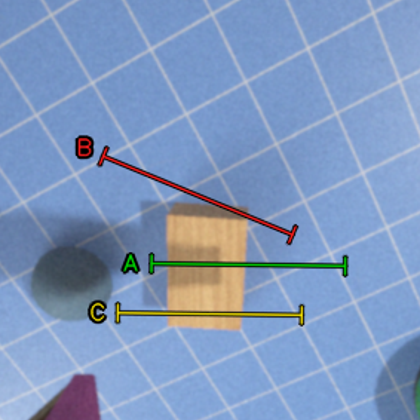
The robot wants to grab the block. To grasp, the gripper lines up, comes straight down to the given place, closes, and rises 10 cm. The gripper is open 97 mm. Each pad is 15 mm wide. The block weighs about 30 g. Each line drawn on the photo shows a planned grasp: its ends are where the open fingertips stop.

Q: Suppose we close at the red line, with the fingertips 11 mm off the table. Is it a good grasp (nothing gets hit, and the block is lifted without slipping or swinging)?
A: No.
